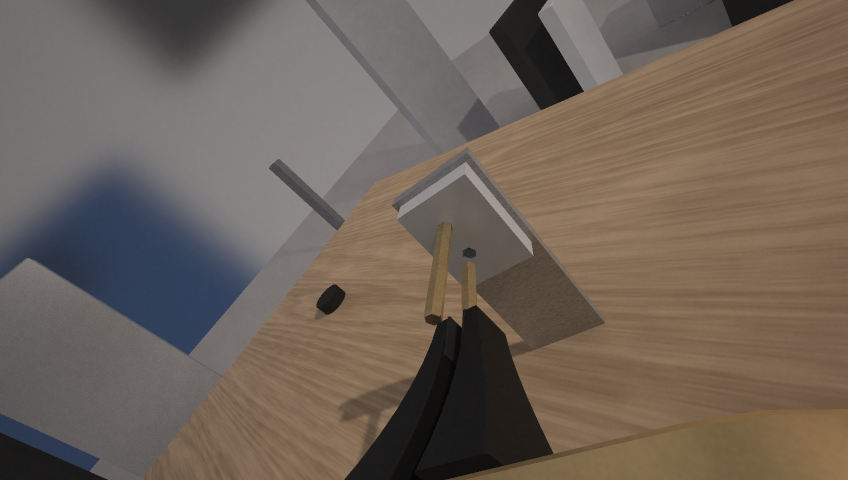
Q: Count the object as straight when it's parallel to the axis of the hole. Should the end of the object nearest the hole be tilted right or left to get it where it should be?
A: right
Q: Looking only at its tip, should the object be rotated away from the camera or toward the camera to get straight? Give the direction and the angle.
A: Away from the camera, 4°
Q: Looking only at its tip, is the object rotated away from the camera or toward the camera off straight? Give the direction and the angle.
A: Toward the camera, 4°
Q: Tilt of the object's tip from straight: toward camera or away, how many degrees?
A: Toward, 4°
